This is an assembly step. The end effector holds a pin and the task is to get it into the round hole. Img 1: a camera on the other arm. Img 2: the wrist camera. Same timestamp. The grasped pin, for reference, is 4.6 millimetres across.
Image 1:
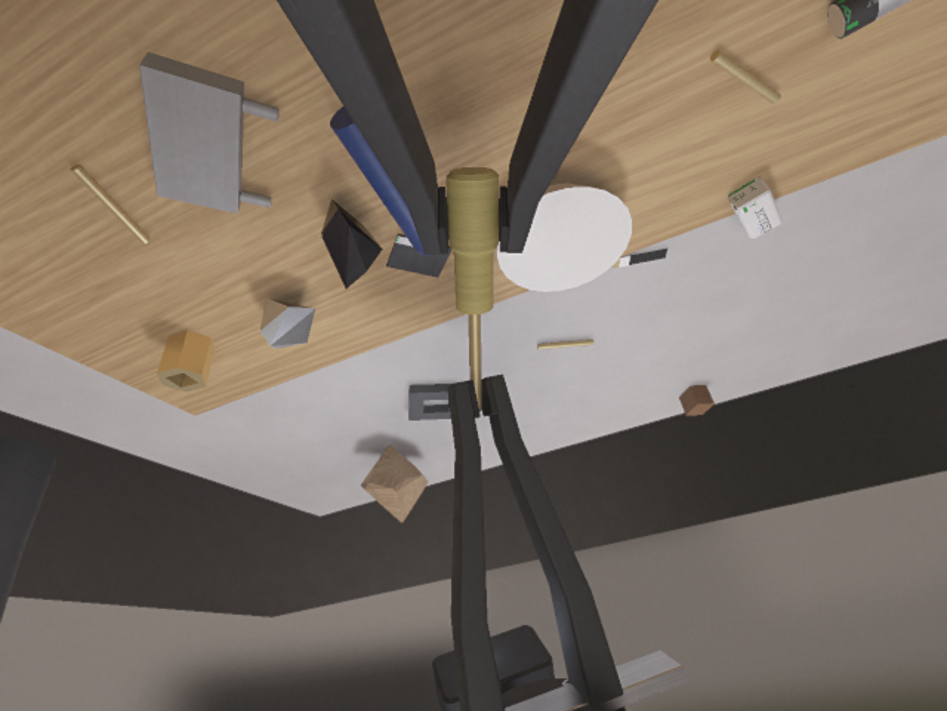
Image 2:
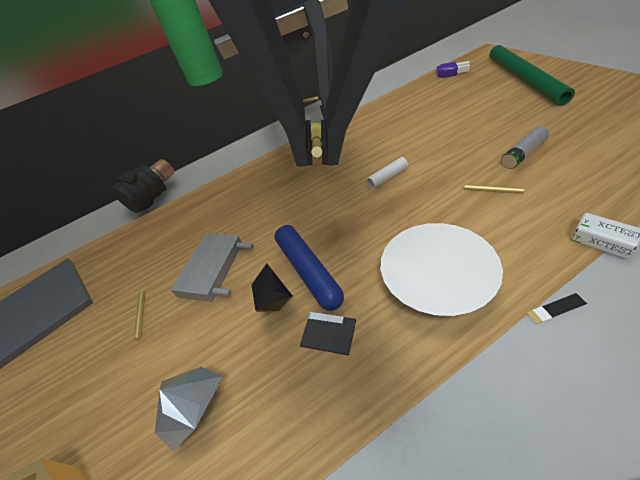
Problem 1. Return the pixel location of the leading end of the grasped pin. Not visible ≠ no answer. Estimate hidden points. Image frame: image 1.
(474, 312)
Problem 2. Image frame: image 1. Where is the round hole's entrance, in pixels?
(474, 306)
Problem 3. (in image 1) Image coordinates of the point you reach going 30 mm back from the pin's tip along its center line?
(475, 382)
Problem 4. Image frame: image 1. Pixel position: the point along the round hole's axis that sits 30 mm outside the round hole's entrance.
(475, 378)
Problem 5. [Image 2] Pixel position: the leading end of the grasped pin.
(316, 142)
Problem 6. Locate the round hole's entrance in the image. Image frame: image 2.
(316, 141)
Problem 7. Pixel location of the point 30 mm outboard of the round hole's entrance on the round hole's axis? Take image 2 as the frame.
(316, 147)
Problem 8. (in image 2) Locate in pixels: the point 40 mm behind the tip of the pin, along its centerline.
(316, 151)
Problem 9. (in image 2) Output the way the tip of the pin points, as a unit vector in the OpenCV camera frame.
[-0.01, -0.38, 0.93]
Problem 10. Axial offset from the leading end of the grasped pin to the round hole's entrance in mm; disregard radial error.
2.4 mm
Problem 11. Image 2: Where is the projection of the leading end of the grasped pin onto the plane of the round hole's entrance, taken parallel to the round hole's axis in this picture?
(316, 141)
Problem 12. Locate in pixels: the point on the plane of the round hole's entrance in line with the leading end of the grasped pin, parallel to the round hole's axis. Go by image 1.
(474, 306)
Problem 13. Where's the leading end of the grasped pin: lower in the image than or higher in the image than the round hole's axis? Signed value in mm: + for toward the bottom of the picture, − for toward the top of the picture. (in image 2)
0.3
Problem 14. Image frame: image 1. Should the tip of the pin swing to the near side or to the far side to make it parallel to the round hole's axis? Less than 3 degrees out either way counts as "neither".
neither
